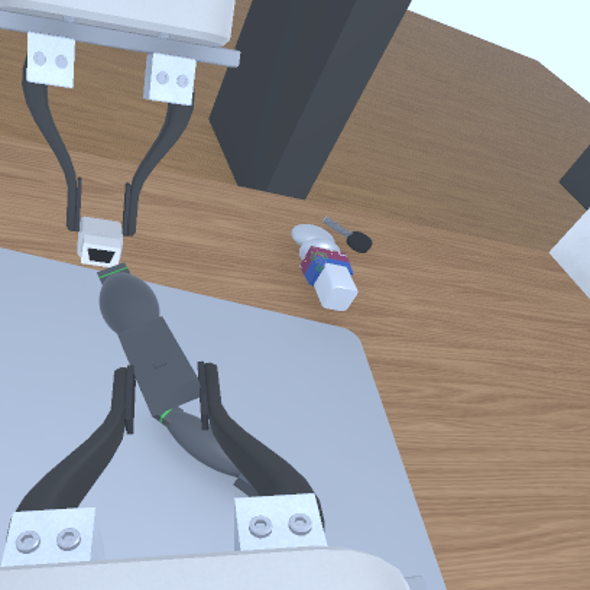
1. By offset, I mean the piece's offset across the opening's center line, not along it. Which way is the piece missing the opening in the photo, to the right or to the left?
It's missing it to the right.

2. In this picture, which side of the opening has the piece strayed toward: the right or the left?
It has strayed toward the right.

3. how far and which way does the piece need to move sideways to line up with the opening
4.4 mm left

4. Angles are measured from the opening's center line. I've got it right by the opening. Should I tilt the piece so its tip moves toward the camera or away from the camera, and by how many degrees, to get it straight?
Tip toward the camera, 4°

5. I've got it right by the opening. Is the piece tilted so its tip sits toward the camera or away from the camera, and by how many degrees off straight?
Tip away from the camera, 4°

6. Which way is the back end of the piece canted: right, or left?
It's canted right.

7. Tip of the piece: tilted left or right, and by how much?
Left by 10°

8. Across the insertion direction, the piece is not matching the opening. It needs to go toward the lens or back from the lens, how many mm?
Back from the lens, 6.1 mm.

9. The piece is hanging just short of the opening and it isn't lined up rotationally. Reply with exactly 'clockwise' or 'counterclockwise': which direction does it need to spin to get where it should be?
clockwise

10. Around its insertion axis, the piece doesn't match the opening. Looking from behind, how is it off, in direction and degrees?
Counter-clockwise by 26°

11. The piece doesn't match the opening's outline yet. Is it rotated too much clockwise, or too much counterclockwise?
It's rotated too much counterclockwise.
